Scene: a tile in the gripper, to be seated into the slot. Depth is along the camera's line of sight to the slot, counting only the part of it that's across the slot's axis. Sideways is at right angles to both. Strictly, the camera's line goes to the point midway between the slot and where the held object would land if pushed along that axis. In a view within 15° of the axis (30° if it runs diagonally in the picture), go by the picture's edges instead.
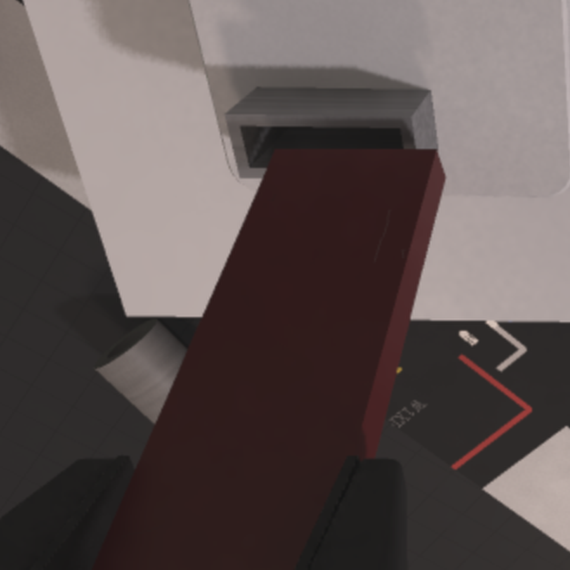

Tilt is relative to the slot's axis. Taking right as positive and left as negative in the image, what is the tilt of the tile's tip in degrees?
-14°
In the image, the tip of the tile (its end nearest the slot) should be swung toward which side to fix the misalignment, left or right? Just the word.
right
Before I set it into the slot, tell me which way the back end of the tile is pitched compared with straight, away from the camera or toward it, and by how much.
Away from the camera by 16°
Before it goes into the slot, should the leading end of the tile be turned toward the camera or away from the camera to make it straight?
away
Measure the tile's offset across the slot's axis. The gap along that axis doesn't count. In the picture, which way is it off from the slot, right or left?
right
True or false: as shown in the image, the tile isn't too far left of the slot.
True
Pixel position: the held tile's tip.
[362, 162]
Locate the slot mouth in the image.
[324, 148]
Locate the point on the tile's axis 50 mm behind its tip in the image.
[245, 504]
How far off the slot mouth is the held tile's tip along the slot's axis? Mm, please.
4.5 mm
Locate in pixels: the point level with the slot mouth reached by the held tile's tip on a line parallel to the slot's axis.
[372, 149]
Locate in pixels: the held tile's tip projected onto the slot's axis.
[312, 161]
